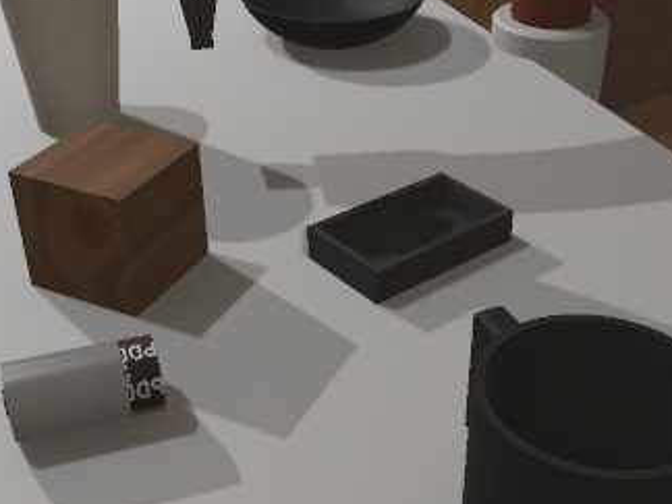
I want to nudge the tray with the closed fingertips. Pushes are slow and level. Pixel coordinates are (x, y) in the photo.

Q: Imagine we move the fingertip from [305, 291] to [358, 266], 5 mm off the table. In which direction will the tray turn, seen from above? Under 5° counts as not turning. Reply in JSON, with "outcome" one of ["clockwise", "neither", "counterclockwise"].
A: {"outcome": "neither"}

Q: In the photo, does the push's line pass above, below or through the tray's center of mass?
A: Through it
